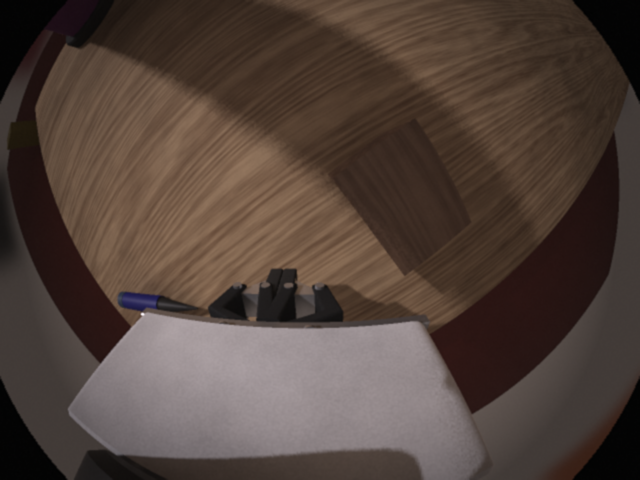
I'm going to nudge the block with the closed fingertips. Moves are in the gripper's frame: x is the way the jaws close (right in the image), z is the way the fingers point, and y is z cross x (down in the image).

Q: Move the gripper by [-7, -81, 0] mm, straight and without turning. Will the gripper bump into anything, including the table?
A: No.
